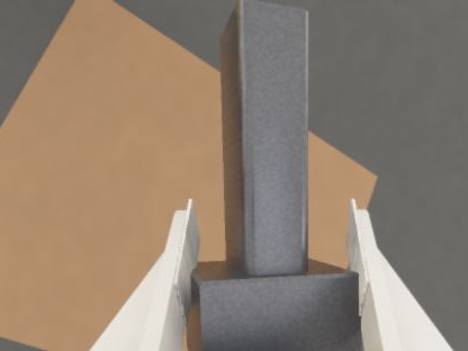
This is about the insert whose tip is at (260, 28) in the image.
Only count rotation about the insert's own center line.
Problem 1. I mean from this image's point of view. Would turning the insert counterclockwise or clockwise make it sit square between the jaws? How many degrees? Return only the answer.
Counterclockwise, 17°
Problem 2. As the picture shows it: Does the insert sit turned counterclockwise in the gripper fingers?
No
